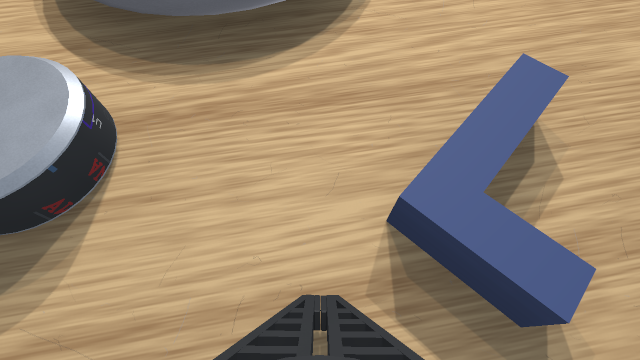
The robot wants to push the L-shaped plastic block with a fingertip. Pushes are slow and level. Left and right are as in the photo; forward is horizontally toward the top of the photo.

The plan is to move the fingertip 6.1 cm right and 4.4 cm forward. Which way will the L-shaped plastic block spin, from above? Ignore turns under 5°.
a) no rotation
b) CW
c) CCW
a

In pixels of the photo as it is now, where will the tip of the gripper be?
(449, 205)

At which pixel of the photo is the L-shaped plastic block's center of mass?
(484, 177)
